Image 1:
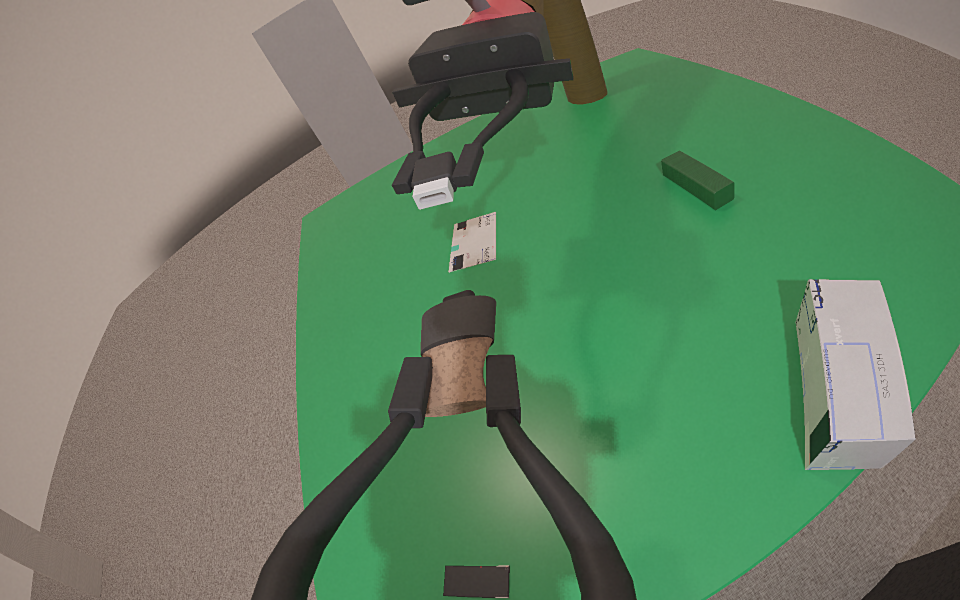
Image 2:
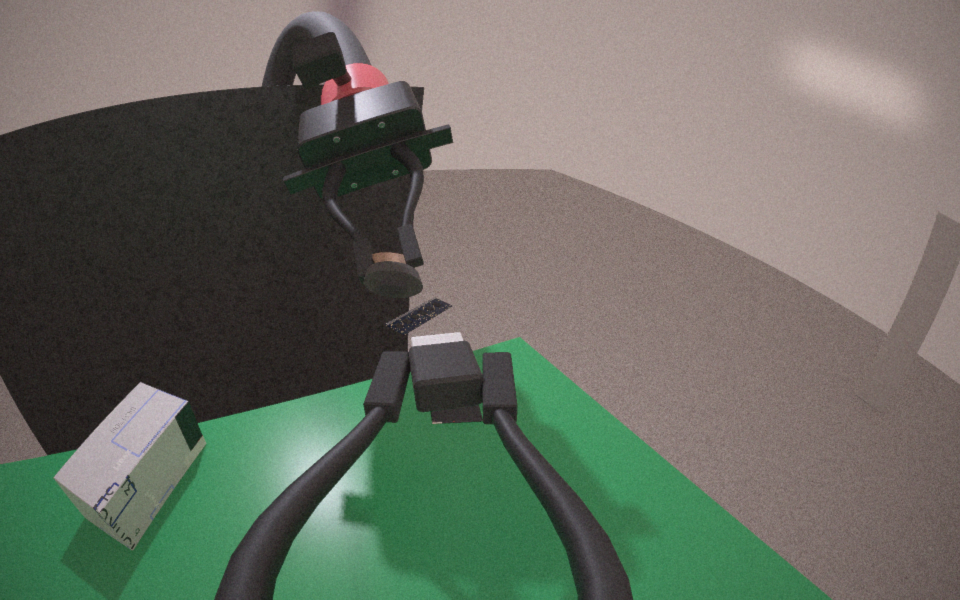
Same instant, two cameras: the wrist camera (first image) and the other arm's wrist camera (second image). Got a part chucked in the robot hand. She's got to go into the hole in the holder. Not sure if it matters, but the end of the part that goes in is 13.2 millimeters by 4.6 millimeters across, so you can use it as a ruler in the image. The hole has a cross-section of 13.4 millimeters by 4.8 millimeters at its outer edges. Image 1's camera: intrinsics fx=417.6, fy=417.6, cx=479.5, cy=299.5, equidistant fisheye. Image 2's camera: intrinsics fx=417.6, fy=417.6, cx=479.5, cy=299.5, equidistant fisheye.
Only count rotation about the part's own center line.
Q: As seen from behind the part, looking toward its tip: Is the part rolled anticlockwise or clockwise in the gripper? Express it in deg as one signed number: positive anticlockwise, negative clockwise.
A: 26
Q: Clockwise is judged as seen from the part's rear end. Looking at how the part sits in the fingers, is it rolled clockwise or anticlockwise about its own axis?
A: Anticlockwise
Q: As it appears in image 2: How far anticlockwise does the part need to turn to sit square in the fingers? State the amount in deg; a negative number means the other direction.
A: 26
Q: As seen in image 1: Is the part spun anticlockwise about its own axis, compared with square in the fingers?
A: Yes
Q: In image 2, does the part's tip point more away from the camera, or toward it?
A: Toward
